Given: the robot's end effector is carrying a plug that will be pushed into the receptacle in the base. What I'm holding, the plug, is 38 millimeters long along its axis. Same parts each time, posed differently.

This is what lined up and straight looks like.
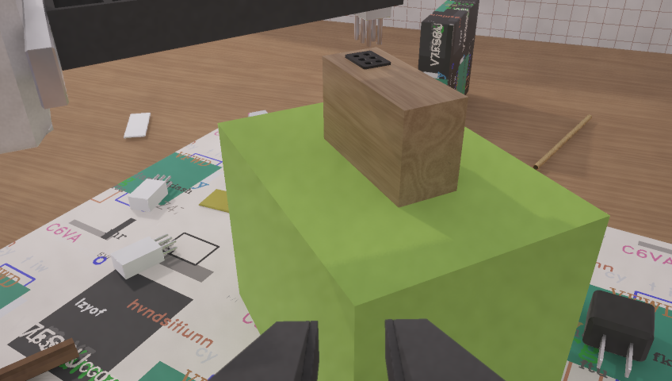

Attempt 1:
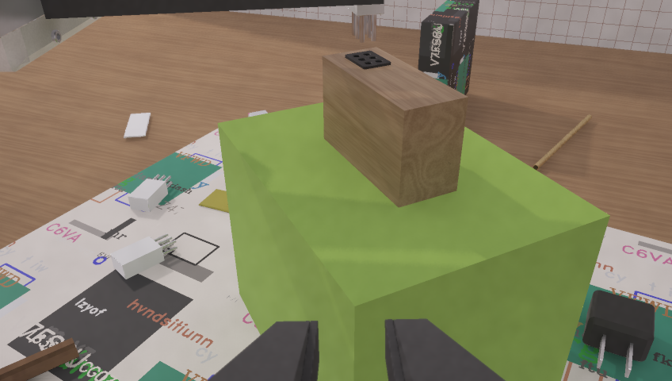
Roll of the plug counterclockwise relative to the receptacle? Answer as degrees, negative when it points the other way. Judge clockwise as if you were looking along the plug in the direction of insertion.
-10
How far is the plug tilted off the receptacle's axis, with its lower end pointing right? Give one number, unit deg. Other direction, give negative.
0
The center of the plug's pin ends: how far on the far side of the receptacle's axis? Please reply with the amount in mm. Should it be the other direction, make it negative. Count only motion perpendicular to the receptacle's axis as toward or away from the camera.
-0.4
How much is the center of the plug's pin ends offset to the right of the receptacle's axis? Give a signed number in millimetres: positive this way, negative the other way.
-1.7
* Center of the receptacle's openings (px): [367, 58]
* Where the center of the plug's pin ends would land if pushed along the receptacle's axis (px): [363, 58]
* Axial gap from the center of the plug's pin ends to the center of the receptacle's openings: 8.8 mm

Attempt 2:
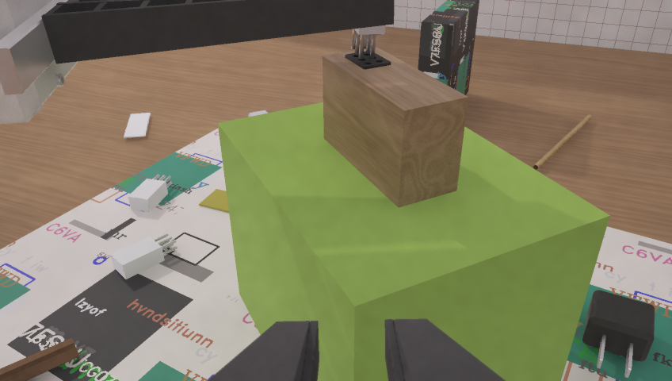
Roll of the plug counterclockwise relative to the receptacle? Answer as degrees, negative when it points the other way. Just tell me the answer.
-10
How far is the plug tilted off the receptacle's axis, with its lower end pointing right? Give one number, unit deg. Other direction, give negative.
-5
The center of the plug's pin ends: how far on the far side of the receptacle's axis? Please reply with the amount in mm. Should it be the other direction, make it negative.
4.3
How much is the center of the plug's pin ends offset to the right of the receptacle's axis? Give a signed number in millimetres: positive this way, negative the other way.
-2.1
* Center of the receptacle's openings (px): [367, 58]
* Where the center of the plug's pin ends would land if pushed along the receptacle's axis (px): [362, 55]
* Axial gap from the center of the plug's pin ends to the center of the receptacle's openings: 1.0 mm

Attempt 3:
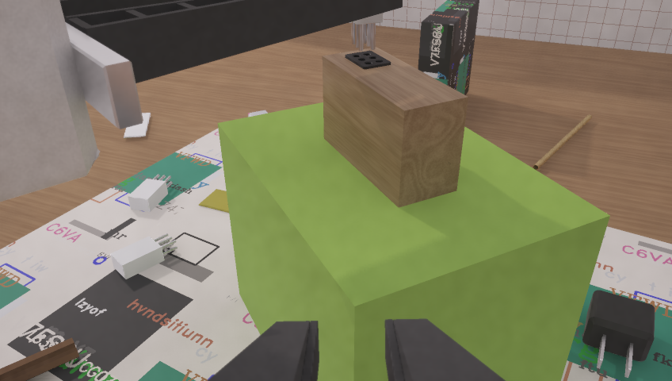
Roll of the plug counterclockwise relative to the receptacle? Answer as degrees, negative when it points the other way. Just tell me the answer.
-11
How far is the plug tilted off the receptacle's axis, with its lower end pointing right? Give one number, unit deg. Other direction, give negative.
1
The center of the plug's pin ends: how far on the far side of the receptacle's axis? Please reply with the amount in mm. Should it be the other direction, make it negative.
1.8
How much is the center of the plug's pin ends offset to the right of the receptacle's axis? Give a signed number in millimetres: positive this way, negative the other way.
-1.9
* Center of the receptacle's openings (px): [367, 58]
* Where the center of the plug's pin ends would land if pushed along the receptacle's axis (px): [363, 57]
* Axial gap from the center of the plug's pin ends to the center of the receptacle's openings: 4.5 mm

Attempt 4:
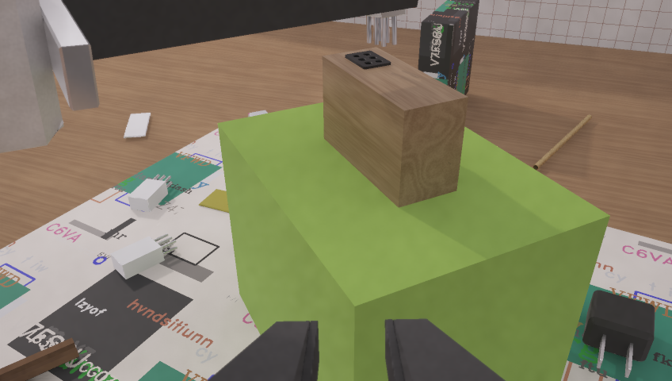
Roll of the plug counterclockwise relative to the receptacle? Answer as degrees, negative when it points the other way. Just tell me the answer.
5
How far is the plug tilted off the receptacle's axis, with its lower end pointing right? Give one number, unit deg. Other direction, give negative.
3
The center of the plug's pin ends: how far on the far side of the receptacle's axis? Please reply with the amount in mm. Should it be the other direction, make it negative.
-7.8
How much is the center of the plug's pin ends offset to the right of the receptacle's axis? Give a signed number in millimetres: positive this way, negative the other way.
5.6
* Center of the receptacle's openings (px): [367, 58]
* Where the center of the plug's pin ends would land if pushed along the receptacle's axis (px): [381, 64]
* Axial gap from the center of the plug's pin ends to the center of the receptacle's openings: 8.8 mm
